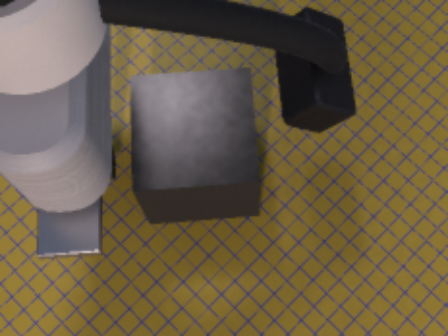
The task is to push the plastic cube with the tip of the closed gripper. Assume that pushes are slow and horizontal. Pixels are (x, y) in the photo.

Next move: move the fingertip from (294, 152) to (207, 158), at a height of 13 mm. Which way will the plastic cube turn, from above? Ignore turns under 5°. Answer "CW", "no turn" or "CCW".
no turn
